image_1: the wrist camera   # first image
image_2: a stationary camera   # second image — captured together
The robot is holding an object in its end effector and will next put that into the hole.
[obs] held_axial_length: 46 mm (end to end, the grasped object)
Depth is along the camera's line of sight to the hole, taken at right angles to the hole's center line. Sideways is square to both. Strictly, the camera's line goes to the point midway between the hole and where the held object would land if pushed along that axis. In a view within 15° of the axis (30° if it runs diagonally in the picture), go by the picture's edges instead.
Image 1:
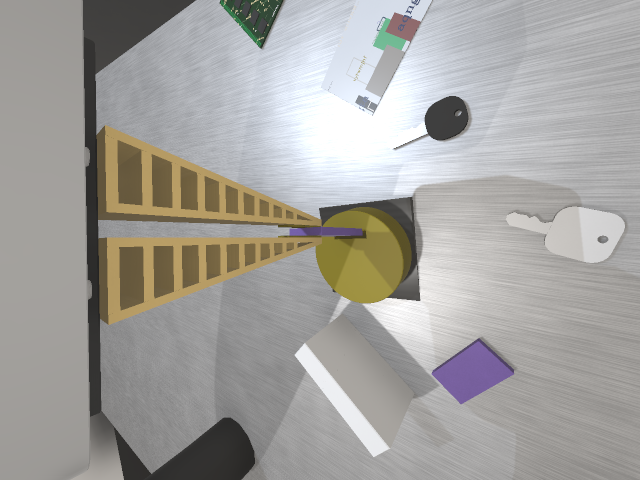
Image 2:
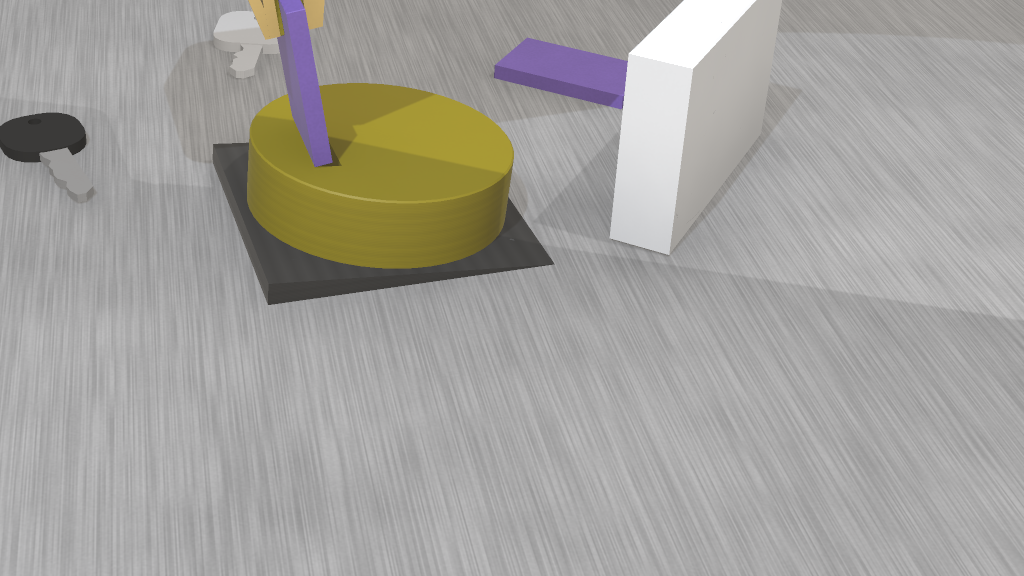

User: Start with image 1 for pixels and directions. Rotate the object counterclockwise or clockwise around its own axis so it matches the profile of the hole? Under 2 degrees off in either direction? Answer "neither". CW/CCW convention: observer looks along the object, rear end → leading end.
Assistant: neither
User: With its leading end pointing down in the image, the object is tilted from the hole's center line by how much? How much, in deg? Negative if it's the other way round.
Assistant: 14
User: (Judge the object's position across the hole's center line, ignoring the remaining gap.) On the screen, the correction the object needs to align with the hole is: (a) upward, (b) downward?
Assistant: (b) downward
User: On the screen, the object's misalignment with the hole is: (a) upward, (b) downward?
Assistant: (a) upward
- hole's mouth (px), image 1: (349, 235)
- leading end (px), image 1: (346, 232)
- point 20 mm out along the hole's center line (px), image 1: (335, 241)
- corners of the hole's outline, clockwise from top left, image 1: (333, 232), (365, 230), (366, 238), (334, 239)
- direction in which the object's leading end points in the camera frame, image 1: [0.64, -0.01, 0.77]
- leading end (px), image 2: (312, 139)
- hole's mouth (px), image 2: (319, 143)
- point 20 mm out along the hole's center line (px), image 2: (324, 75)
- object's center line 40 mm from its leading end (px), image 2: (287, 8)
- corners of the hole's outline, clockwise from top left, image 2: (298, 121), (317, 120), (341, 165), (321, 166)
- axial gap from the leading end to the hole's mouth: 2 mm
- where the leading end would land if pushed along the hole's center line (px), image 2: (311, 144)
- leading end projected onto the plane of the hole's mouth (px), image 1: (347, 232)
